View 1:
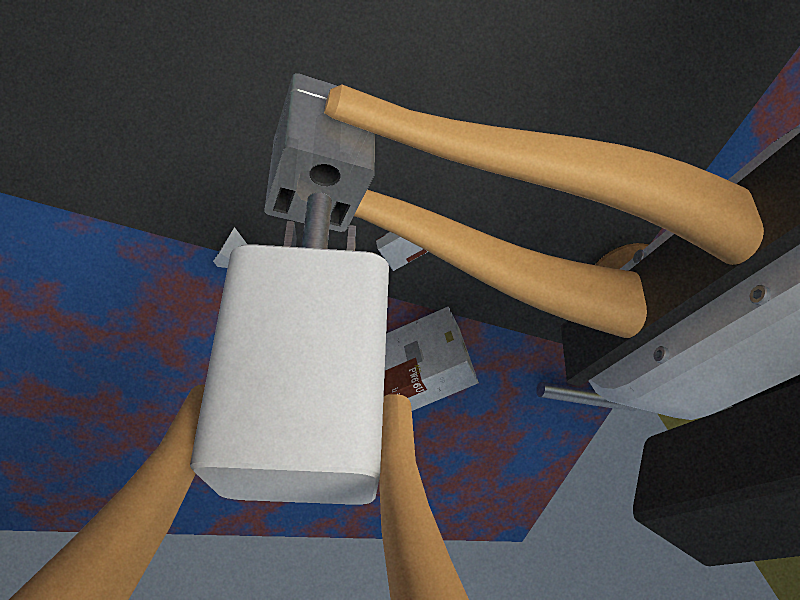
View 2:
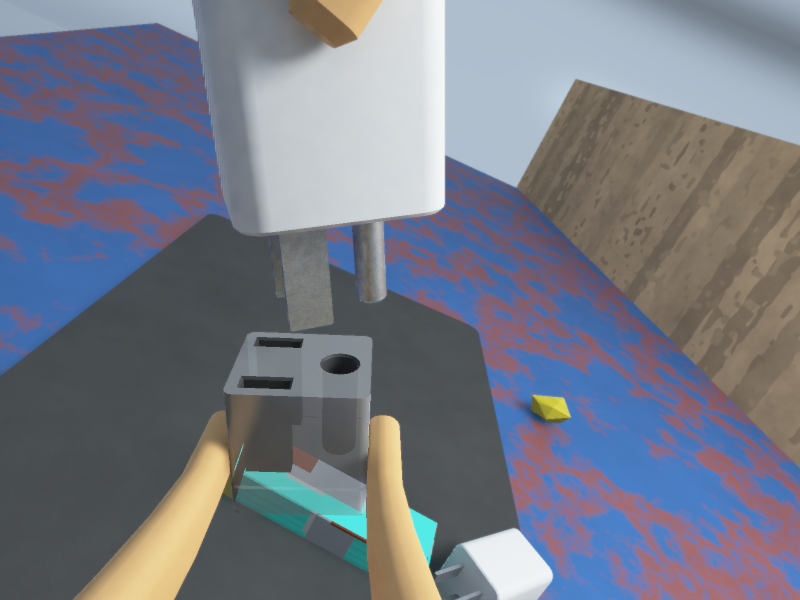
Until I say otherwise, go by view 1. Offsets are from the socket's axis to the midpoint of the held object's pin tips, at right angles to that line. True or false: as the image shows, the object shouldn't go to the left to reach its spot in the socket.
False
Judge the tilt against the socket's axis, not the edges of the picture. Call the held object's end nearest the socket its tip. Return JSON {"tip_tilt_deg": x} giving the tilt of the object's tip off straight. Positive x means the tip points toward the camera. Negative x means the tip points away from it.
{"tip_tilt_deg": 4.8}
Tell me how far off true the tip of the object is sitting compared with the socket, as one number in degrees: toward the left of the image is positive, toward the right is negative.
-2.0°
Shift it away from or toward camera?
Away
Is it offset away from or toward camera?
Toward
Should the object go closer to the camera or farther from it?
Farther
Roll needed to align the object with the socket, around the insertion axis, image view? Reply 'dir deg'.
cw 17.8
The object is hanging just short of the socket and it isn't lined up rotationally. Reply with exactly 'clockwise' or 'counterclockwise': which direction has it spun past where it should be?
counterclockwise
